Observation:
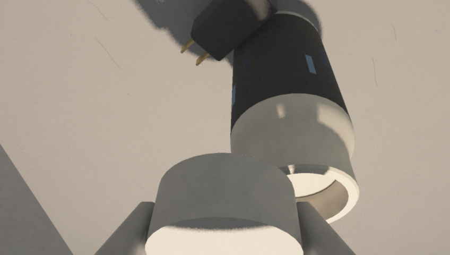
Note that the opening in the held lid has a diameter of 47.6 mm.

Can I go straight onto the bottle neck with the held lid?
No. Shift the held lid 28.4 mm right and 13.3 mm away from the camera. Then guide it straight on.
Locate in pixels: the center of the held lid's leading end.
(226, 196)
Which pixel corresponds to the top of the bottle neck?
(299, 202)
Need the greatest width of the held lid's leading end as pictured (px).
135
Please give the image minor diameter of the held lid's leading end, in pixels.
77
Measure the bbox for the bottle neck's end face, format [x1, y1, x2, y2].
[244, 167, 357, 229]
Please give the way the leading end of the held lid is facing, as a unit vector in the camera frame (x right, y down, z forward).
[0.04, -0.70, 0.72]
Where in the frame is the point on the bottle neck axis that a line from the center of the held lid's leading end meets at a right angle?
(301, 212)
